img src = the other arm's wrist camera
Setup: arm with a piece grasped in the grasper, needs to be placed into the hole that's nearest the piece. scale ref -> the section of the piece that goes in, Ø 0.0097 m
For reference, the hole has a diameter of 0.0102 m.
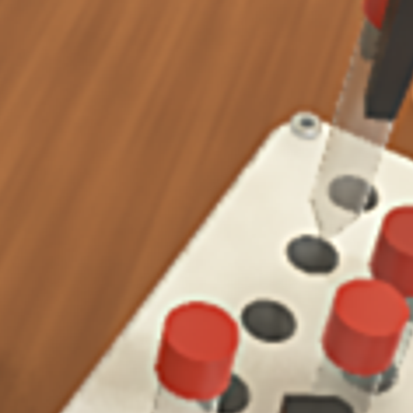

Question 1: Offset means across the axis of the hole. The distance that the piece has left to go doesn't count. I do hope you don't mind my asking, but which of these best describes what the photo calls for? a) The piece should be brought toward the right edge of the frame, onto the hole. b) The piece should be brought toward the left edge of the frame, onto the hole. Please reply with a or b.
b
